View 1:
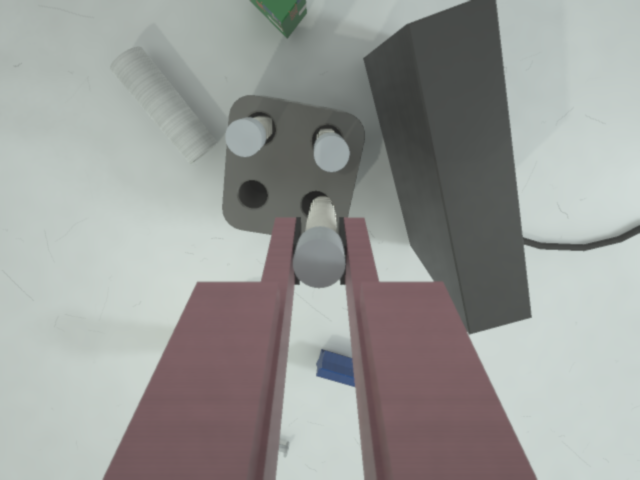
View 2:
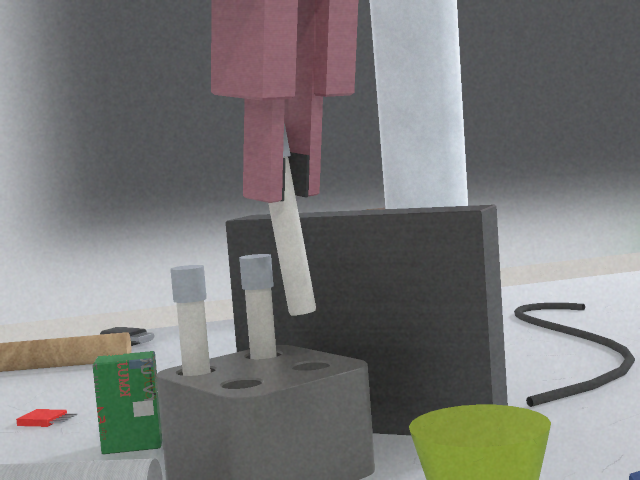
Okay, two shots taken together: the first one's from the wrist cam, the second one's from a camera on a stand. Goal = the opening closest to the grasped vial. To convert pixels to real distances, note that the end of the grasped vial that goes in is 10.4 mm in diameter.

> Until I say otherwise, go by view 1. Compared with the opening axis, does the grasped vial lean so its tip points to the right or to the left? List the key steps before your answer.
Tip at (322, 207)
50 mm back along its center line: (320, 239)
If it were straight, that would be at (327, 256)
The difference has a component of 5.5 px to the left
At about 3.32 px/mm, that's 5.5 / 3.32 = 1.7 mm
Its back end leans asin(1.7 / 50) = 2° that way, so its tip points to the right
Answer: right

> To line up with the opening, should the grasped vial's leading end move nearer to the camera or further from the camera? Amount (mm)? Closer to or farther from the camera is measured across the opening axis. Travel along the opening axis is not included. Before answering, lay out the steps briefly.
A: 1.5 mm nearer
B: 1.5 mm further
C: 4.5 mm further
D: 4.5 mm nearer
View 1: tip at (322, 207), opening at (315, 205)
View 2: tip at (302, 312), opening at (310, 365)
Let g be the gap along the axis, d the offset away from view 1's camera, and s the offset to the right in view 1
s ≈ 3.1 mm
In view 1 it looks 1.2 mm out along the axis: 0.29 g + 0.96 d - 0.03 s = 1.2
In view 2 it looks 19.9 mm out along the axis: 0.97 g - 0.15 d + 0.18 s = 19.9
Solving: g = 19.2 mm, d = -4.5 mm
Answer: C

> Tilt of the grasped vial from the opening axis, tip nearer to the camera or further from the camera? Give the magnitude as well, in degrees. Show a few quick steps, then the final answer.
Tip at (322, 207)
50 mm back along its center line: (320, 239)
If it were straight, that would be at (327, 256)
The difference has a component of 16.8 px nearer to the camera
At about 3.04 px/mm, that's 16.8 / 3.04 = 5.5 mm
Its back end leans asin(5.5 / 50) = 6° that way, so its tip points further from the camera
Answer: 6° further

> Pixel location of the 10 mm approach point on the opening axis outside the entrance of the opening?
(316, 211)

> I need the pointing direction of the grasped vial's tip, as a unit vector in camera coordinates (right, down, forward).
[0.02, -0.28, 0.96]

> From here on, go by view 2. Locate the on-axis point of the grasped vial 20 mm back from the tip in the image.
(293, 260)

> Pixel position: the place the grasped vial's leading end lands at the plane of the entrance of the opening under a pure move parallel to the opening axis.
(306, 362)

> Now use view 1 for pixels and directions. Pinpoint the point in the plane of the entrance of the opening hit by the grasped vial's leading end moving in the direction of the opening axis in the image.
(321, 196)
